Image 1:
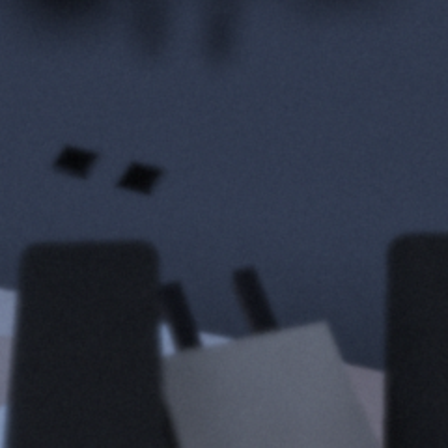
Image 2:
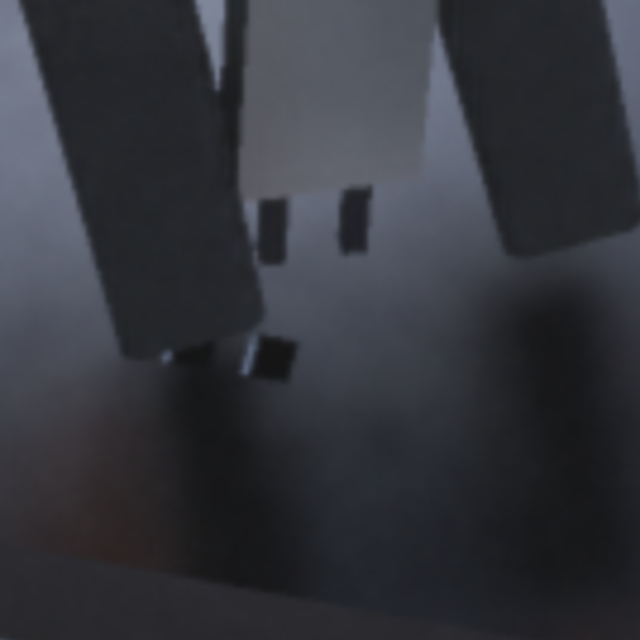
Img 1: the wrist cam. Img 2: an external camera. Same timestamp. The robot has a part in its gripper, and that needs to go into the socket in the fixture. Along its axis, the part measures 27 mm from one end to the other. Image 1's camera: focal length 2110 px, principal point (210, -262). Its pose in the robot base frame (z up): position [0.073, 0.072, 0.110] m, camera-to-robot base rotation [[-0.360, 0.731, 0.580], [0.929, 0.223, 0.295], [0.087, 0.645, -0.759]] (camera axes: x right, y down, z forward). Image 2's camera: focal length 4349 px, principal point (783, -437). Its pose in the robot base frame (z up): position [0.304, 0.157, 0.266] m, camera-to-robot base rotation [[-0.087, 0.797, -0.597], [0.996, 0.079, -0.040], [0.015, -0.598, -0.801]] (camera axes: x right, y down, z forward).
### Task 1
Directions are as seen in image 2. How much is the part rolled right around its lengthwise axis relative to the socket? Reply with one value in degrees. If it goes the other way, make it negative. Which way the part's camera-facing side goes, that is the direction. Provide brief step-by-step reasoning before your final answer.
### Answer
Across its tip, its midline runs from (258, 257) to (364, 243)
Matched to the socket, that would run from (259, 239) to (363, 261)
So it's rolled about 26° right
Answer: 26

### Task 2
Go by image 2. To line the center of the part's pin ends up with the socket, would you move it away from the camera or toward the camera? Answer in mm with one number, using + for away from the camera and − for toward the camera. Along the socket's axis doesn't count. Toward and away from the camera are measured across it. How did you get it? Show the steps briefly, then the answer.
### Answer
Image 2: tip at (311, 250), socket at (231, 351)
Image 1: tip at (206, 284), socket at (109, 170)
Let g be the gap along the axis, d the offset away from image 2's camera, and s the offset to the right in image 2
s ≈ 5.9 mm
In image 2 it looks 5.0 mm out along the axis: 0.45 g + 0.89 d - 0.02 s = 5.0
In image 1 it looks 7.8 mm out along the axis: 0.79 g - 0.62 d + 0.04 s = 7.8
Solving: g = 10.1 mm, d = 0.7 mm
Answer: -0.7

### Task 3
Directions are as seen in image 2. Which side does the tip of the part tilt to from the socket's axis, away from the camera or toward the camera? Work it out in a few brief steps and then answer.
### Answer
If it were straight, the part would be seen about 28° from end-on
It's seen about 42° from end-on
Its rear end leans 42 - 28 = 14° away from the camera, so its tip points toward the camera
Answer: Toward

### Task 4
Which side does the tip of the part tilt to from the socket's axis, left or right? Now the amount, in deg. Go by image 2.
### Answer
Left, 9 deg
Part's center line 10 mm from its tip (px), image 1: (246, 391)
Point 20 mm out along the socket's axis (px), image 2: (202, 200)
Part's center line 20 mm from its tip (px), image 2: (328, 20)
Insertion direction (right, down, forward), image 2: [-0.01, 0.60, 0.80]
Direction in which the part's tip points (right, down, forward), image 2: [-0.12, 0.78, 0.62]
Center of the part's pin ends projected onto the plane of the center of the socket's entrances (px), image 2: (323, 325)
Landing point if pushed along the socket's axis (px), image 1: (194, 162)

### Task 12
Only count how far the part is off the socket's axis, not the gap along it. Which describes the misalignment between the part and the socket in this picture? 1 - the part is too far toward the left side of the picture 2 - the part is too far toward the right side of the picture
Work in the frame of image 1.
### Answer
2

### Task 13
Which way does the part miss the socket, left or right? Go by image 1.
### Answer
right

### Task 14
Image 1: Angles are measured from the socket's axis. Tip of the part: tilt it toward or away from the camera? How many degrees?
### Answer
Toward, 12°

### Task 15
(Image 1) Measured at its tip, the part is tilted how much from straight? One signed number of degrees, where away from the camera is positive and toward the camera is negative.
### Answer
+12°
